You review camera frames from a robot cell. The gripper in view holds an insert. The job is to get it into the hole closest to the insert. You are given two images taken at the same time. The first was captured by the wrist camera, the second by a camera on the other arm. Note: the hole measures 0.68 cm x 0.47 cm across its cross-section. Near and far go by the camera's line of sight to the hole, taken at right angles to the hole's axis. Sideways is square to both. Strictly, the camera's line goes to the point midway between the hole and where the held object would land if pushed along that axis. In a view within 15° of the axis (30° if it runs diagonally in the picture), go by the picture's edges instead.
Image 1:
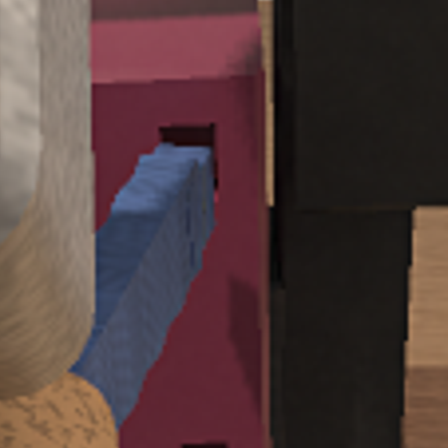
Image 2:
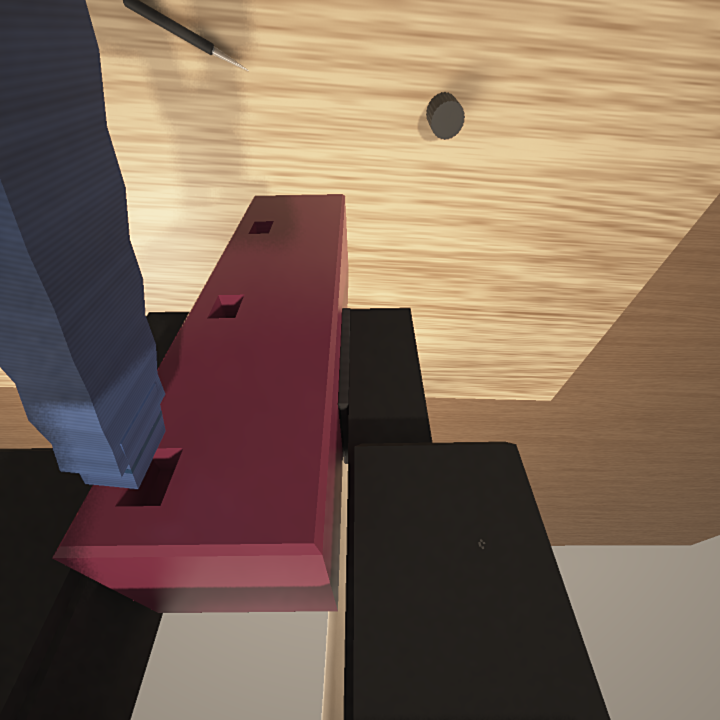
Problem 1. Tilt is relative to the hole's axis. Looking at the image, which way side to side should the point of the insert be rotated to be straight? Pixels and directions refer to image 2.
Right
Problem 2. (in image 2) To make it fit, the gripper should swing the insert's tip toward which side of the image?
Right
